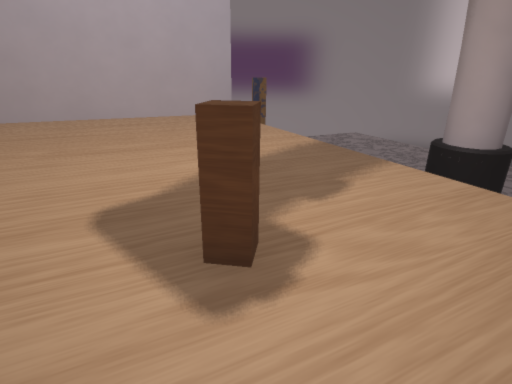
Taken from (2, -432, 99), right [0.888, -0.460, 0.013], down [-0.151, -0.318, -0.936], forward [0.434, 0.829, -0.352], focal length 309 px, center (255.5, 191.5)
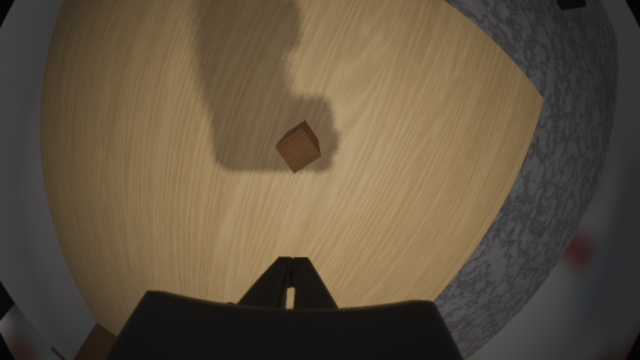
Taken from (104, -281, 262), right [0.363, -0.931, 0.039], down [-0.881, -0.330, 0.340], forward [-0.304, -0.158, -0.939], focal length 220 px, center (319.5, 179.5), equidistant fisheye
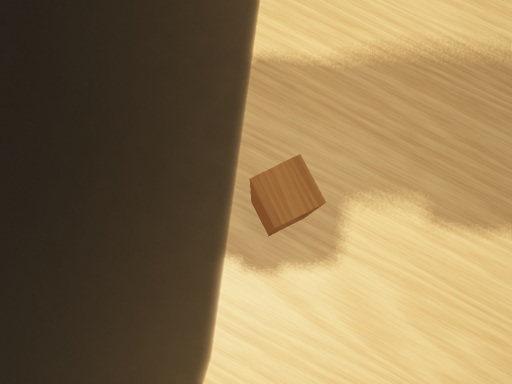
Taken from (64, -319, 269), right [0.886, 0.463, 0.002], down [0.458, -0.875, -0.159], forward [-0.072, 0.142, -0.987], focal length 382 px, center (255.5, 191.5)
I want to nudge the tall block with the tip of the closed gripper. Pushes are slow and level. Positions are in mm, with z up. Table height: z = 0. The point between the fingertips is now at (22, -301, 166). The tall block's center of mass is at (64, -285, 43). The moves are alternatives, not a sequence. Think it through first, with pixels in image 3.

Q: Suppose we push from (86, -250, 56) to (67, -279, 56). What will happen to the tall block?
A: Center of mass: (281, 202)
Path: (345, 163) to (293, 193)
The push is 56 mm up, and the edge of the base is 14 mm past the center of mass.
Tipping takes table friction over about 0.2, and most tables have more.
Answer: It starts to tip over.

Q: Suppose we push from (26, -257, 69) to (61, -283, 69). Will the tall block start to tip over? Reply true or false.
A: Center of mass: (281, 202)
Path: (246, 120) to (282, 190)
The push is 69 mm up, and the edge of the base is 14 mm past the center of mass.
Tipping takes table friction over about 0.2, and most tables have more.
Answer: true
